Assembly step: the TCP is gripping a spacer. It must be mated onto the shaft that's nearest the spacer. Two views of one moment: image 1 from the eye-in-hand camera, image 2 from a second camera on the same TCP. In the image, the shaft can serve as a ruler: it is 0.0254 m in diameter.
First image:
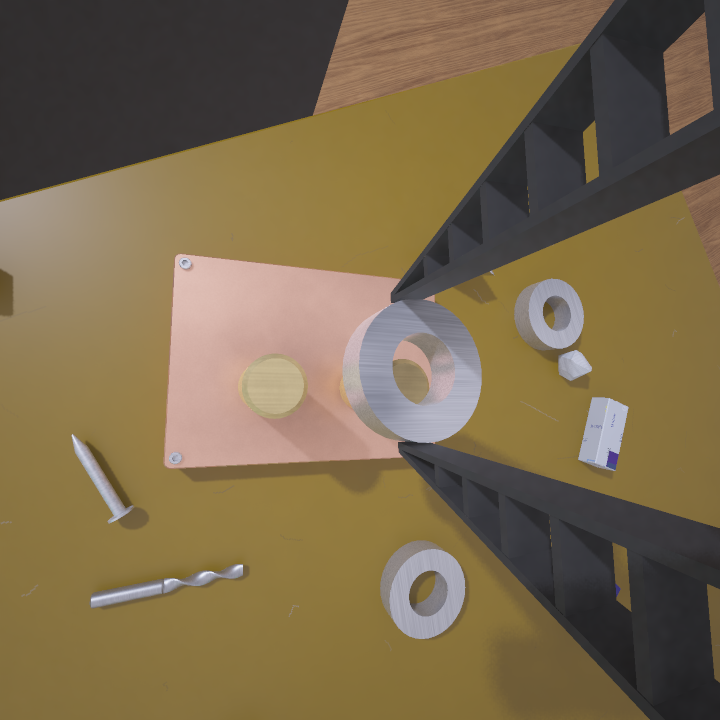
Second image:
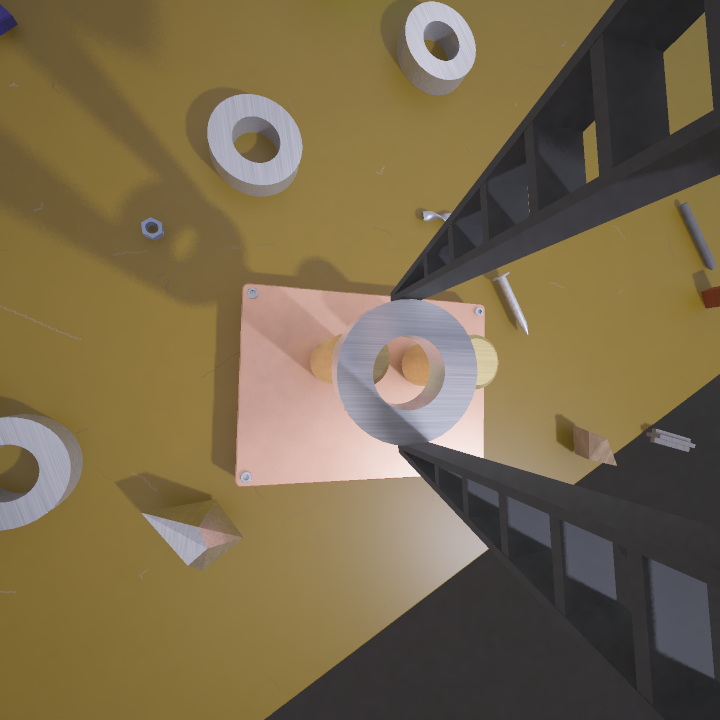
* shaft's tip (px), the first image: [405, 387]
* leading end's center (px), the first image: [403, 373]
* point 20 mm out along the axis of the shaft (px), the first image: [428, 387]
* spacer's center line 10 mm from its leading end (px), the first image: [417, 370]
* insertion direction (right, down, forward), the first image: [-0.32, 0.07, 0.94]
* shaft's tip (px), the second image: [363, 357]
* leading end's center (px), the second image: [397, 370]
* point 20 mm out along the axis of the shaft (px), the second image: [379, 354]
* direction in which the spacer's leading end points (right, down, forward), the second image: [-0.19, -0.04, 0.98]
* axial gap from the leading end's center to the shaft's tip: 16 mm
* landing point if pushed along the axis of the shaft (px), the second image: [382, 370]
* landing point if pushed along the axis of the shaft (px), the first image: [386, 375]
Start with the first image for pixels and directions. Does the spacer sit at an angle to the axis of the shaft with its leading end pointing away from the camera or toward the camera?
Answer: toward
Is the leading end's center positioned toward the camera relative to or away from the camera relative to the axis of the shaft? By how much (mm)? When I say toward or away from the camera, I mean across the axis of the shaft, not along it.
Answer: 8 mm toward
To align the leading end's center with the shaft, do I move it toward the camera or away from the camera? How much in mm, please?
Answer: 8 mm away
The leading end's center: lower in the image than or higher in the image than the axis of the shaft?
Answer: higher
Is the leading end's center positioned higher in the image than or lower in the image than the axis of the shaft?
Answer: higher
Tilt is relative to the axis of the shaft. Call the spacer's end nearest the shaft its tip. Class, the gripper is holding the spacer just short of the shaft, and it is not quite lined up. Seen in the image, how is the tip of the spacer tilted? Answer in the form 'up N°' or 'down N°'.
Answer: down 4°
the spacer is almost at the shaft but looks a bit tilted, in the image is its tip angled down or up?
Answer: its tip is angled down.
